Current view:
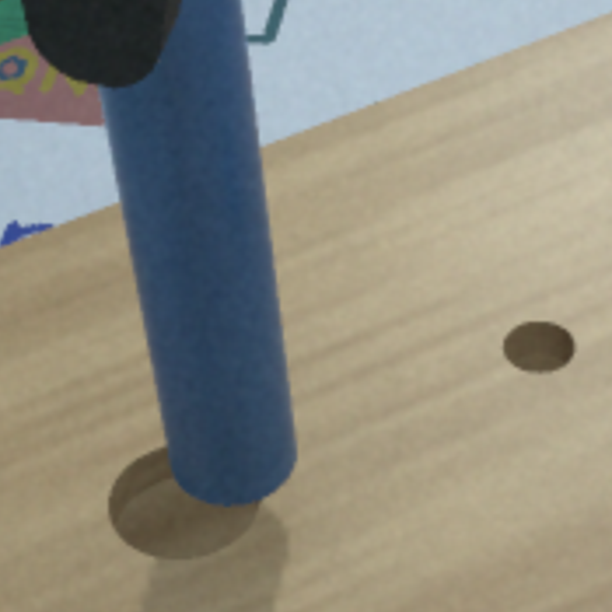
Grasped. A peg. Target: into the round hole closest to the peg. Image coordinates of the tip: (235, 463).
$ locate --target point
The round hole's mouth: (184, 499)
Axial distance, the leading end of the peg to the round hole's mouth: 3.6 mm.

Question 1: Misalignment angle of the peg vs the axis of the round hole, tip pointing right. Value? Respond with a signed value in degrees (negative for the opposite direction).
1
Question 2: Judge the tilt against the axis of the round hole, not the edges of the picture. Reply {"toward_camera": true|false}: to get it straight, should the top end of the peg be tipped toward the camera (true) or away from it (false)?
{"toward_camera": false}
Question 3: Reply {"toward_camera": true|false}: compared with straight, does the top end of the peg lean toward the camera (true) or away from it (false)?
{"toward_camera": true}
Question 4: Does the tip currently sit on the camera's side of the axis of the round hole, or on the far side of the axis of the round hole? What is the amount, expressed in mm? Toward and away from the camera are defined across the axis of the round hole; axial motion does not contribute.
0.2 mm to the far side
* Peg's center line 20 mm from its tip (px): (211, 310)
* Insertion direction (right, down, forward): [0.05, 0.70, 0.72]
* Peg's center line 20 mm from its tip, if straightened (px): (213, 299)
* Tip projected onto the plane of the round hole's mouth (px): (238, 490)
